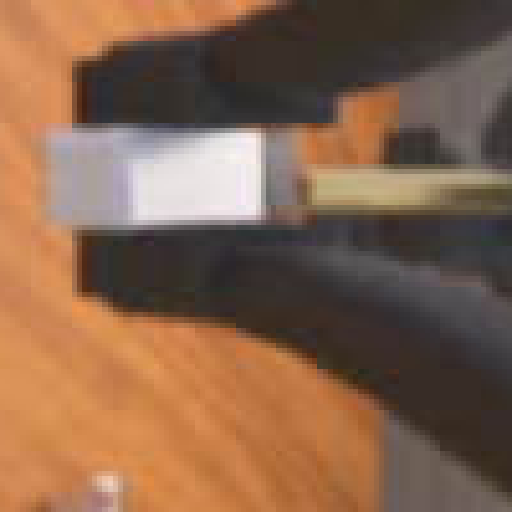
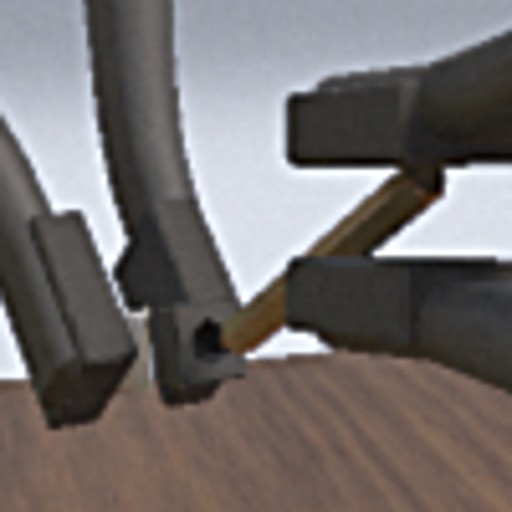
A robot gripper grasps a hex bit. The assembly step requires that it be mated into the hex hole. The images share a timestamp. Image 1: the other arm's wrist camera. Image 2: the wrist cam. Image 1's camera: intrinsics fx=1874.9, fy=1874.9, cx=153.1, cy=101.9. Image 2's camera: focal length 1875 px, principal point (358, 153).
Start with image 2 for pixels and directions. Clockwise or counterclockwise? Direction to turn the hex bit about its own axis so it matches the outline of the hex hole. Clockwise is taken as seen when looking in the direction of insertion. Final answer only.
counterclockwise

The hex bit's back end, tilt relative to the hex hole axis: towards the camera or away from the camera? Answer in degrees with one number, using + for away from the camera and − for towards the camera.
-2

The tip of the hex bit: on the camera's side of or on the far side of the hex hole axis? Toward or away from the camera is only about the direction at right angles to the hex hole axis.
camera's side

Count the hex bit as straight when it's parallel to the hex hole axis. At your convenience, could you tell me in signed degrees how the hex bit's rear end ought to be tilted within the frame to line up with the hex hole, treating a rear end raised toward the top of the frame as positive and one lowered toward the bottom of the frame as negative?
-16°

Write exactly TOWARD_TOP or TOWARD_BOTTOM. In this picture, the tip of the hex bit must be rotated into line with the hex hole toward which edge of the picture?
TOWARD_TOP

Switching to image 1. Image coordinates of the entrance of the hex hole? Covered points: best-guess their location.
(256, 175)

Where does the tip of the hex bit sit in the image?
(297, 190)

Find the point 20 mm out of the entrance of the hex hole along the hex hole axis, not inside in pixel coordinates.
(342, 174)

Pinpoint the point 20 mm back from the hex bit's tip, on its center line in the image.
(421, 191)

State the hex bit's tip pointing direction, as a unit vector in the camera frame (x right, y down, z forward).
[-0.73, -0.04, -0.68]

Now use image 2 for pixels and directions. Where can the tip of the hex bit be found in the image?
(239, 338)

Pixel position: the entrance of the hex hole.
(210, 341)

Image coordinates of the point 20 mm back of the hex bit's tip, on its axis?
(323, 265)

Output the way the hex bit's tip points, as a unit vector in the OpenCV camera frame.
[-0.45, 0.42, 0.79]

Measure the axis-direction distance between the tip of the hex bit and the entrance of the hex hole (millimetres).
9.0

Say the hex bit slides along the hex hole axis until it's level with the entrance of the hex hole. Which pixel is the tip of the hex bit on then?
(198, 343)

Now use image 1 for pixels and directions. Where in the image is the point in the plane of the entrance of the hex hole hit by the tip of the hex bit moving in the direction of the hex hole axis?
(257, 191)
